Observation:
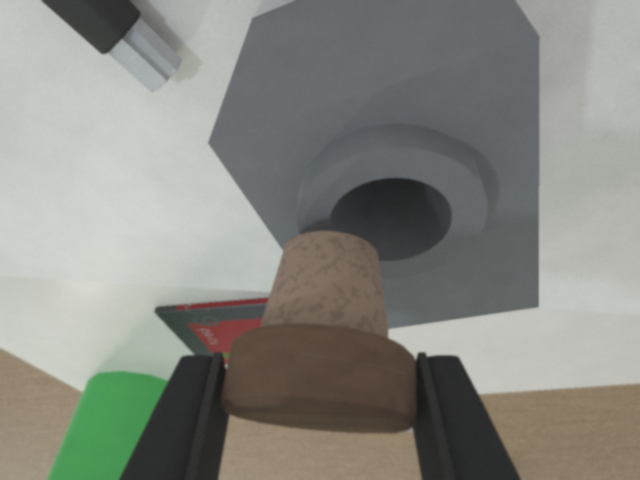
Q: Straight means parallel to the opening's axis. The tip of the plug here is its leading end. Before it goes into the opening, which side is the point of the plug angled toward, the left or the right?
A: It's angled toward the right.
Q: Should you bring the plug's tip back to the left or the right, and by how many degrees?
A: The left, 3.4°
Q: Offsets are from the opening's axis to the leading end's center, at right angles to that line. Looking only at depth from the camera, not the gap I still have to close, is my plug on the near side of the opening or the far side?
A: It's on the far side.
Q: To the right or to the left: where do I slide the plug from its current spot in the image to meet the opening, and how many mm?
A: To the right, 12.1 mm
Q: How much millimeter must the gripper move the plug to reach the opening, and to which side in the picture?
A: 12.1 mm to the right
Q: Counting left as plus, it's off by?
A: 12.1 mm
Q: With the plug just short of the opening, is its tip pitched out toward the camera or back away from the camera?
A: Out toward the camera
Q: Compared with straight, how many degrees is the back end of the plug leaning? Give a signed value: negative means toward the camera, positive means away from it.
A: +10.8°
